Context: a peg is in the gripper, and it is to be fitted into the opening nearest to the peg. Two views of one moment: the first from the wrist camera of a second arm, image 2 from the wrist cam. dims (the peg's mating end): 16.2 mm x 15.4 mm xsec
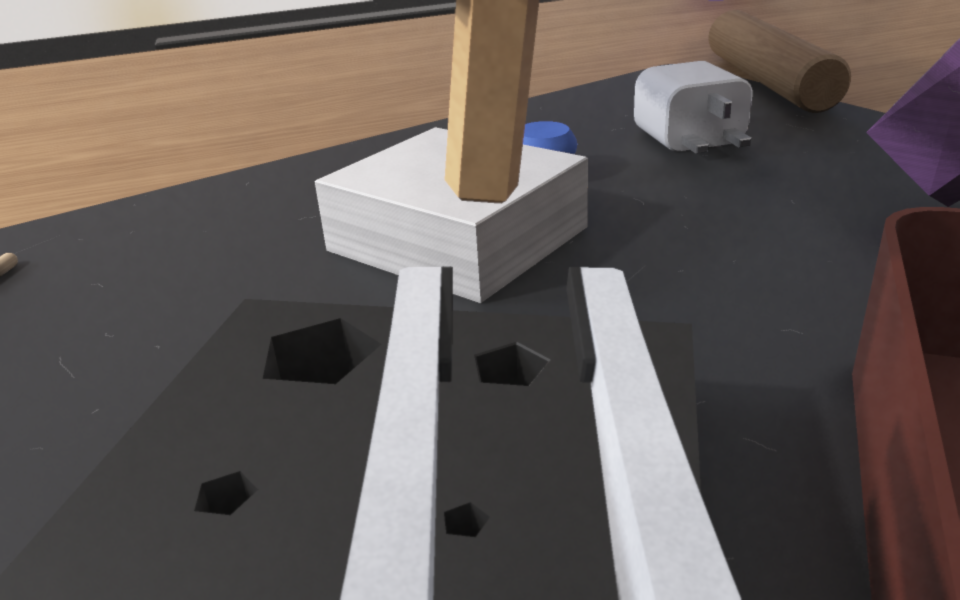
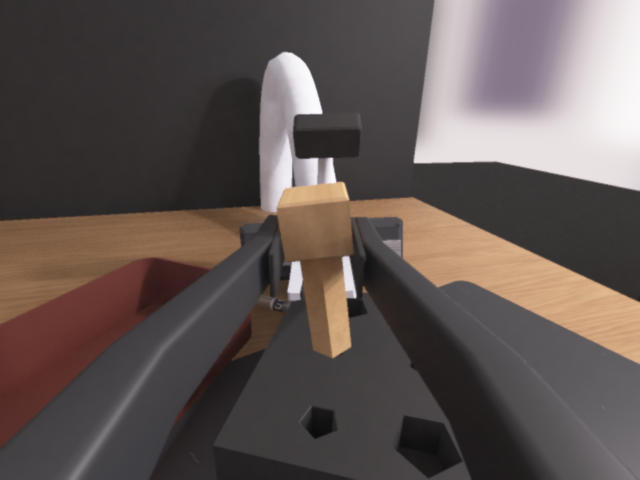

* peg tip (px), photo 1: [481, 192]
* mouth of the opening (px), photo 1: [509, 364]
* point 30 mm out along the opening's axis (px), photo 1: [504, 254]
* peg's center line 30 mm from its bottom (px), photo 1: [494, 50]
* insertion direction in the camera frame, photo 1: [0.06, 0.86, 0.50]
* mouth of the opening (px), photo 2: [319, 420]
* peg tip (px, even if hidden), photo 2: [332, 346]
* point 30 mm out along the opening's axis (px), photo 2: [321, 372]
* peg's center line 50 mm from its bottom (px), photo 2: [318, 240]
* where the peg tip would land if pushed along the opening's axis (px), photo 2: [328, 422]
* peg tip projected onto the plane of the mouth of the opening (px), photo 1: [491, 363]
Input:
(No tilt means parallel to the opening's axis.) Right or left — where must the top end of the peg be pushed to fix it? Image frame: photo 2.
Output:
It must be pushed to the right.
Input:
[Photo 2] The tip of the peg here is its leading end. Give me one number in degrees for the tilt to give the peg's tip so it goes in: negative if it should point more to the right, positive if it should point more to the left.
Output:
+8°
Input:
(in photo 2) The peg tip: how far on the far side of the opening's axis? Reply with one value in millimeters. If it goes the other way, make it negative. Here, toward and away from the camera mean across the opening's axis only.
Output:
-0.4
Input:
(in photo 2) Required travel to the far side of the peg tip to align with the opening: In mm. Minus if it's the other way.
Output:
0.4
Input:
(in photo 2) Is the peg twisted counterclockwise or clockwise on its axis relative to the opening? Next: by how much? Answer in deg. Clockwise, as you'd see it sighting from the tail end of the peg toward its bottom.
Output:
counterclockwise, 12 deg
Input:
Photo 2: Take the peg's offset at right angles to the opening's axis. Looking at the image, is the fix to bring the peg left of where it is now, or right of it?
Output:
The fix is to bring it left.
